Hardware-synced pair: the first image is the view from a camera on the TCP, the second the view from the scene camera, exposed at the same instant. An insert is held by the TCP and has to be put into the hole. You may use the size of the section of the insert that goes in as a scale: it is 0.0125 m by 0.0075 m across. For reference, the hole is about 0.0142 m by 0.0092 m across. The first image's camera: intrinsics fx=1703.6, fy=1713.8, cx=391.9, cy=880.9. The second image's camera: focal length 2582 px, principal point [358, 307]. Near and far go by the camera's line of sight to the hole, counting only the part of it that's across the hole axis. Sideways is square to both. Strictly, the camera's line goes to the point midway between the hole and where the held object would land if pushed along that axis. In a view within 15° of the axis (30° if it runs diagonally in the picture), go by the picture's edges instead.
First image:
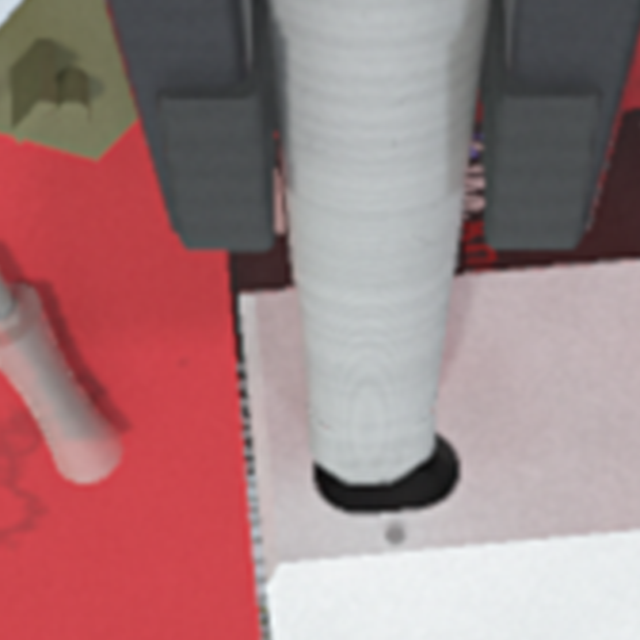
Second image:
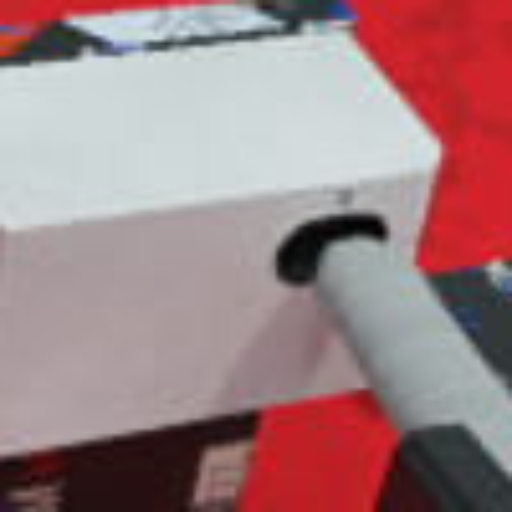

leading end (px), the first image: [370, 465]
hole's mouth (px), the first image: [386, 470]
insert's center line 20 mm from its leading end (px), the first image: [373, 318]
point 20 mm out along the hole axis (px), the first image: [386, 335]
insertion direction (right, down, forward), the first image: [0.00, 0.38, 0.92]
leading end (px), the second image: [347, 252]
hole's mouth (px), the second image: [331, 249]
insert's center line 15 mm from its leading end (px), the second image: [403, 340]
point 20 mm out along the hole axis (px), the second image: [413, 358]
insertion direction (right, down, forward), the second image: [-0.46, -0.62, 0.64]
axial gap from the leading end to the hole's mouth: 1.0 mm
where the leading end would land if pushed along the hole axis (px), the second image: [342, 247]
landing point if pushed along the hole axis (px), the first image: [371, 472]
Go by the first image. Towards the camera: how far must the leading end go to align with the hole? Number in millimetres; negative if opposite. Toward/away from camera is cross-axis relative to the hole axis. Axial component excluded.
-0.1
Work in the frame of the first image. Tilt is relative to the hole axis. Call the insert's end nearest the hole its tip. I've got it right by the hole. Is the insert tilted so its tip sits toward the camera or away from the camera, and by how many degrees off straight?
Tip toward the camera, 4°
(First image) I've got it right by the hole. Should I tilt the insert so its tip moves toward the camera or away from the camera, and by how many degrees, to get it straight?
Tip away from the camera, 4°
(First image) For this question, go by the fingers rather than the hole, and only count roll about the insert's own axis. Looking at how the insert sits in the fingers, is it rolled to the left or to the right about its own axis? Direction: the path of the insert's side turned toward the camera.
right
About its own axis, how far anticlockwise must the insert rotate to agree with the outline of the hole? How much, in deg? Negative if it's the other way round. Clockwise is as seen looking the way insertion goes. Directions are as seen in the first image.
-1
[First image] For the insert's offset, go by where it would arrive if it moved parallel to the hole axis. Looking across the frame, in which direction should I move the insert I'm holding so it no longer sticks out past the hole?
To the right.
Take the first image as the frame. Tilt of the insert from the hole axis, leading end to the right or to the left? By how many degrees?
1 deg left
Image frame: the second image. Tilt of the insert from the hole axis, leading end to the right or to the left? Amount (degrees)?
3 deg right
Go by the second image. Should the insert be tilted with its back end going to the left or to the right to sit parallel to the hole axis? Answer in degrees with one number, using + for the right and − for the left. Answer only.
+3
